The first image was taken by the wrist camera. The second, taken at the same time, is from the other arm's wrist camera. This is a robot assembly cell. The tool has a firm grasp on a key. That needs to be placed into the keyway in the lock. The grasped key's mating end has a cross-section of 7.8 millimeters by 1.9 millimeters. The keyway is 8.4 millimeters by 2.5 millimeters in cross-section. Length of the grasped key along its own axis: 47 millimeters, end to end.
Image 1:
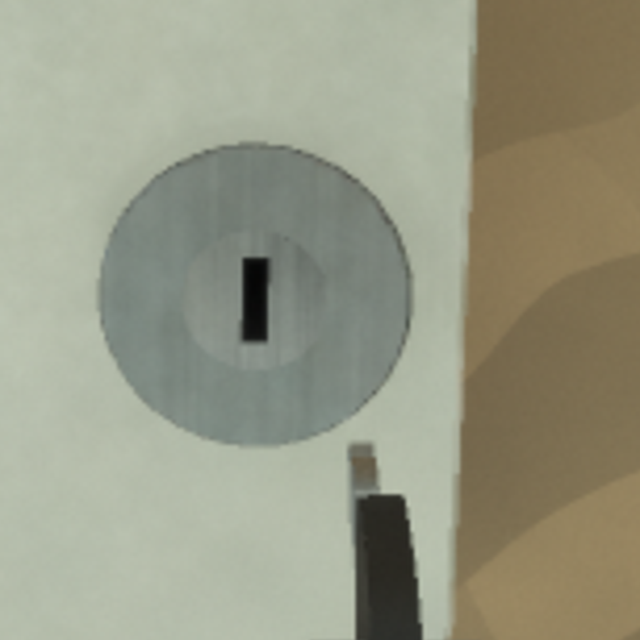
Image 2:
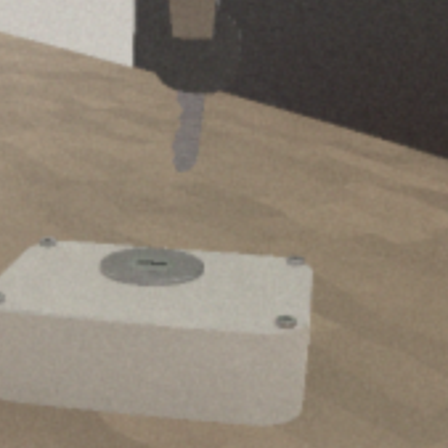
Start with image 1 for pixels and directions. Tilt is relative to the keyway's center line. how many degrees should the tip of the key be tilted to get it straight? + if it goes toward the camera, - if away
-4°
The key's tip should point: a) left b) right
b
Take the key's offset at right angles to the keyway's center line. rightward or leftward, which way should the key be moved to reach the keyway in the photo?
leftward
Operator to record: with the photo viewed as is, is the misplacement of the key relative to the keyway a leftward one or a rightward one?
Rightward
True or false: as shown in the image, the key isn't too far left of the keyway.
True
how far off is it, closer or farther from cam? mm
farther, 5 mm
